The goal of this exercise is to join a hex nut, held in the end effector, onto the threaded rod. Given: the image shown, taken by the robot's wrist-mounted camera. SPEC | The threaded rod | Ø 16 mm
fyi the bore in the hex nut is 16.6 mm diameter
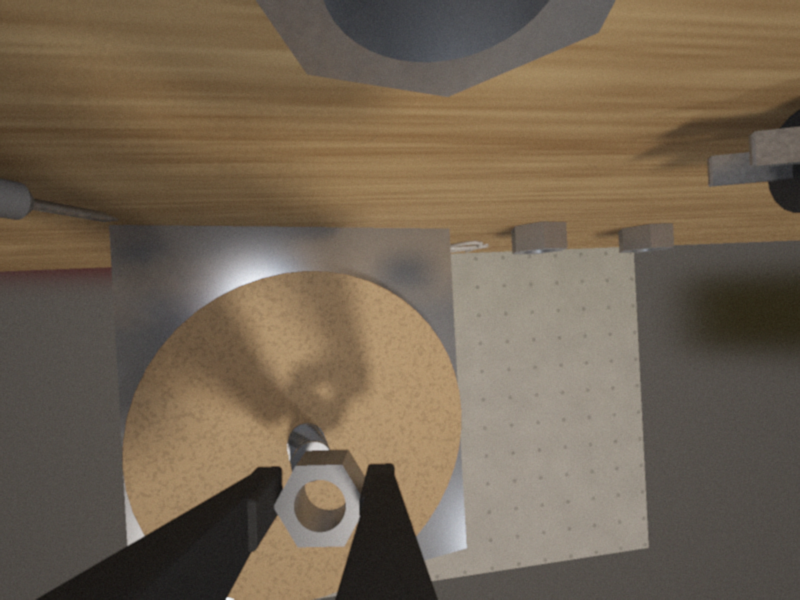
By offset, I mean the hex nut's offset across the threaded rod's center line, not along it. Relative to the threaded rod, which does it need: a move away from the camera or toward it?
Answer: toward

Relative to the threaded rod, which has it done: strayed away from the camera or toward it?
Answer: away

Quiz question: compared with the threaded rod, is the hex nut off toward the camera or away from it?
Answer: Away from it

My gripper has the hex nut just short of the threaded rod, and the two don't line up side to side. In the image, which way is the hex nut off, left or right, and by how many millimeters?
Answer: Right, 3 mm

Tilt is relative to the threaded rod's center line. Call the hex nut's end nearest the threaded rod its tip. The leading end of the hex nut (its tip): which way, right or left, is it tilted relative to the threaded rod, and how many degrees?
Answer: Right, 19°

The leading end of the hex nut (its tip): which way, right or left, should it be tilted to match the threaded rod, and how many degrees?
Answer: Left, 19°

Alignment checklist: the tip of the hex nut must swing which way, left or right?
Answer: left
